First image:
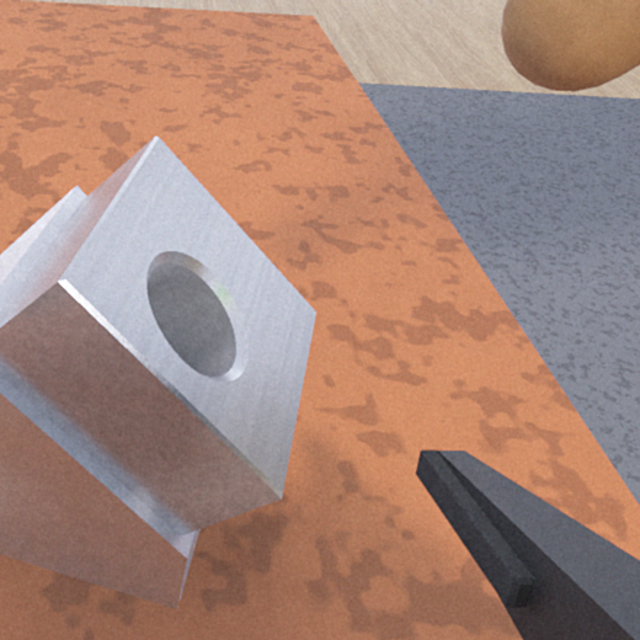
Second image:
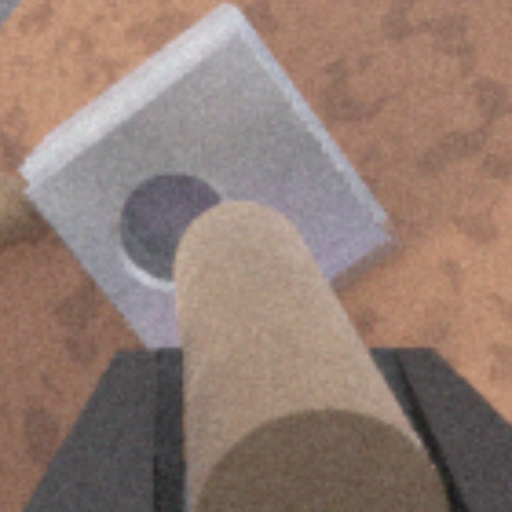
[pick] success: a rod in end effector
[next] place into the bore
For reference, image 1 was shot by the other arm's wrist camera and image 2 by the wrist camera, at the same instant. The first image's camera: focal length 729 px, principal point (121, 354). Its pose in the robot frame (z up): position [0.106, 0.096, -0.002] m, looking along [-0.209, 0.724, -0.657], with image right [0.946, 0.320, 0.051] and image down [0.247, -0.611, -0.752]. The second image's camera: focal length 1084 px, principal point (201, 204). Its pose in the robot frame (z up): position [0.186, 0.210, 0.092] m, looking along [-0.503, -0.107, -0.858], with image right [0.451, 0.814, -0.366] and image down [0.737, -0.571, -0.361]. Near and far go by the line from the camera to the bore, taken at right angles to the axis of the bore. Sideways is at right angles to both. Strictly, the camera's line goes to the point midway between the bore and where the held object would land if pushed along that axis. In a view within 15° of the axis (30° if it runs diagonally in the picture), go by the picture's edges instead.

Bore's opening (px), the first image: (200, 314)
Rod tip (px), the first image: (511, 61)
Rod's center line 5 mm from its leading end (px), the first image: (554, 33)
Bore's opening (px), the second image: (174, 229)
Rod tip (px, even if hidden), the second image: (236, 252)
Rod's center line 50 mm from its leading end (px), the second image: (281, 400)
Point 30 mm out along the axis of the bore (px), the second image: (175, 274)
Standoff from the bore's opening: 49.7 mm
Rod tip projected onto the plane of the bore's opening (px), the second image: (219, 183)
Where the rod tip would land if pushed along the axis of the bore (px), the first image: (207, 266)
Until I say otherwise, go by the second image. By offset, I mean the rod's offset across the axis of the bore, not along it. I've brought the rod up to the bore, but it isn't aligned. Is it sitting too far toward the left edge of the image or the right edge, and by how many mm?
The right edge, 7.8 mm
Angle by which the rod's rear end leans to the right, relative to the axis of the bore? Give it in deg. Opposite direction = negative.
1
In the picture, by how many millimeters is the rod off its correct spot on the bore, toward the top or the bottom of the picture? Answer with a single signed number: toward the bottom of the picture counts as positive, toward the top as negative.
-8.2 mm
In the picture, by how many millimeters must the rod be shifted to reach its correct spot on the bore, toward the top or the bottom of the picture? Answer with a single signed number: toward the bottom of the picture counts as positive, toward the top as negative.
+8.2 mm
